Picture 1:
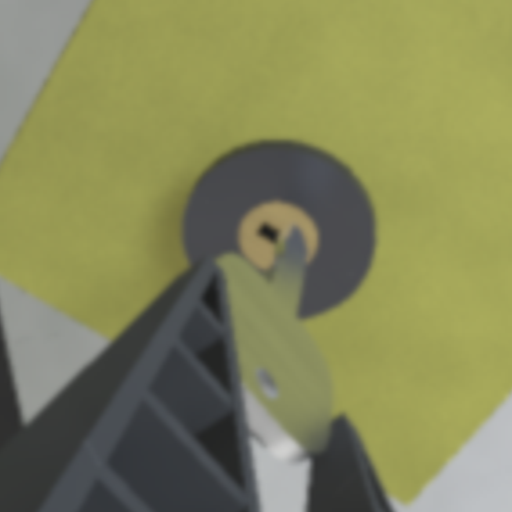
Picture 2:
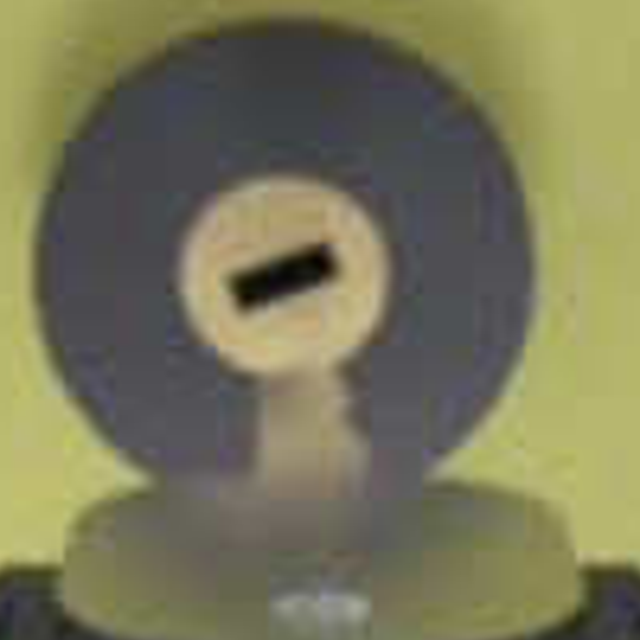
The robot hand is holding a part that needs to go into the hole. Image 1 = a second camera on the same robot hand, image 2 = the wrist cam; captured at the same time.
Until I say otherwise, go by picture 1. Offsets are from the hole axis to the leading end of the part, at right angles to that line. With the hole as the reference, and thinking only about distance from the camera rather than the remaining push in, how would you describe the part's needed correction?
Further from the camera

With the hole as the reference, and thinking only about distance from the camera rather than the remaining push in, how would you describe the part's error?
Closer to the camera than the target

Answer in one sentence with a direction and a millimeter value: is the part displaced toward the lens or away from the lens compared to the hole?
It is displaced 5 mm toward the lens.

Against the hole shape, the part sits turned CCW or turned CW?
CW

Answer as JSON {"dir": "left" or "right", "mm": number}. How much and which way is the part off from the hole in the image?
{"dir": "right", "mm": 2}

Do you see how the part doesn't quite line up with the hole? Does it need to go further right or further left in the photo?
It needs to go further left.

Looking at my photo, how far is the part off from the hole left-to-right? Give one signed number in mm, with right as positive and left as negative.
+2 mm
